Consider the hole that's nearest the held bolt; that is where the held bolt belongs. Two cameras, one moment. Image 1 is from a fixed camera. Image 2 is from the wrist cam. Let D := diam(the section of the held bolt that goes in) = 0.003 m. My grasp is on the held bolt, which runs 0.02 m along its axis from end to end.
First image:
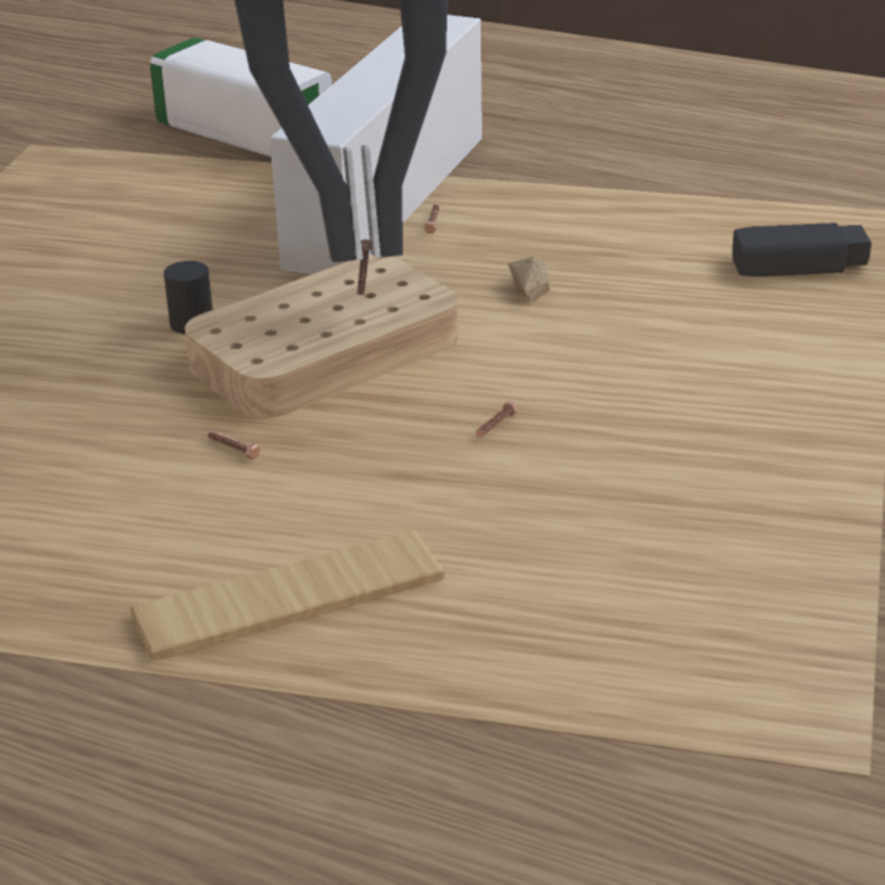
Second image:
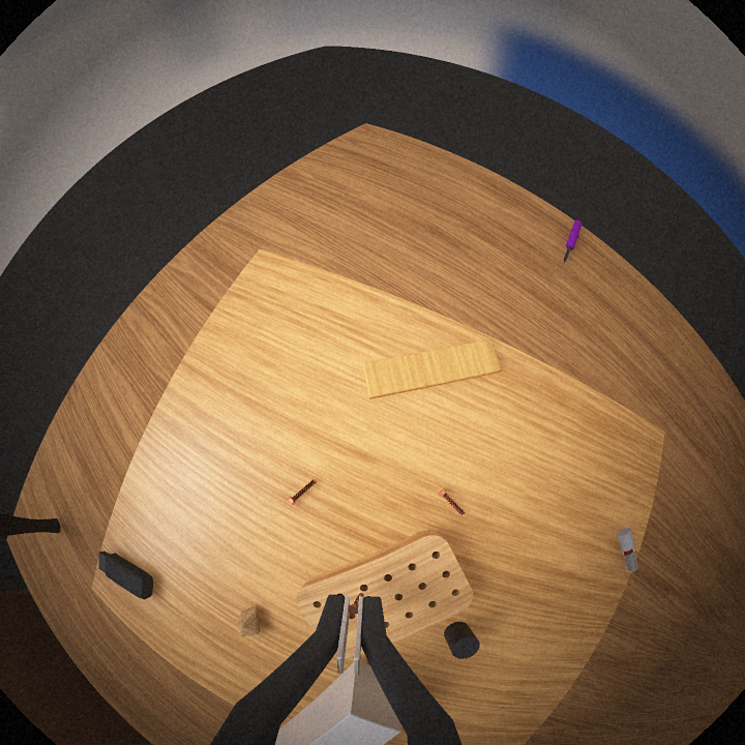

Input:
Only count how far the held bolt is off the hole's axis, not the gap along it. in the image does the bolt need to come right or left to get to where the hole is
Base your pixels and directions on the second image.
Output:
right

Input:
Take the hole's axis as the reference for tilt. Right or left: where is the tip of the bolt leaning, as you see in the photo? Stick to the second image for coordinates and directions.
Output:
right
